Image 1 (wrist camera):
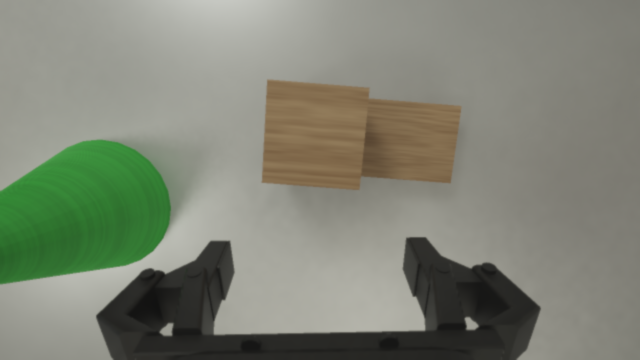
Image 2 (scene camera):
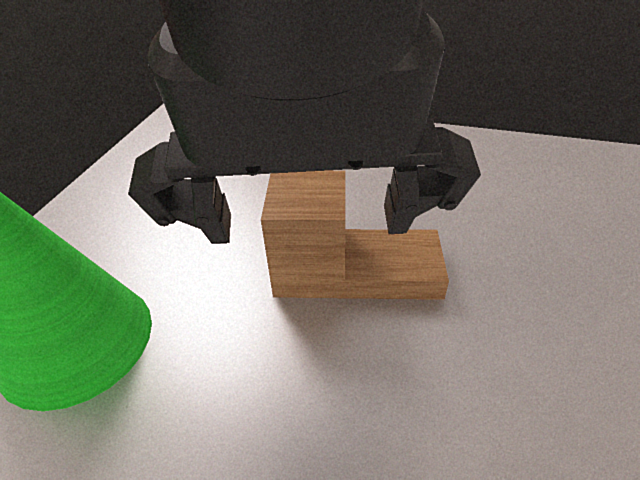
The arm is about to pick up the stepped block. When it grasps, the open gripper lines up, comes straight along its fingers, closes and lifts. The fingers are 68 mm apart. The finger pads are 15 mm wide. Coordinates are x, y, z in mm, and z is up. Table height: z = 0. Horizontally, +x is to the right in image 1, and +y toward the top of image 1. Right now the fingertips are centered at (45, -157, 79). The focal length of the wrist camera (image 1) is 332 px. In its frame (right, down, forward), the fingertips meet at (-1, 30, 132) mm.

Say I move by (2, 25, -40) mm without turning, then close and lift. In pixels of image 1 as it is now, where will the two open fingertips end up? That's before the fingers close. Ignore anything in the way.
(254, 179) and (389, 177)

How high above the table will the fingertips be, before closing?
39 mm

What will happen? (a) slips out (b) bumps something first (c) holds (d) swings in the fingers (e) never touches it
c

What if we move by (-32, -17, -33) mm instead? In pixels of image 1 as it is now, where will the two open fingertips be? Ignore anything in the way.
(186, 263) and (321, 260)
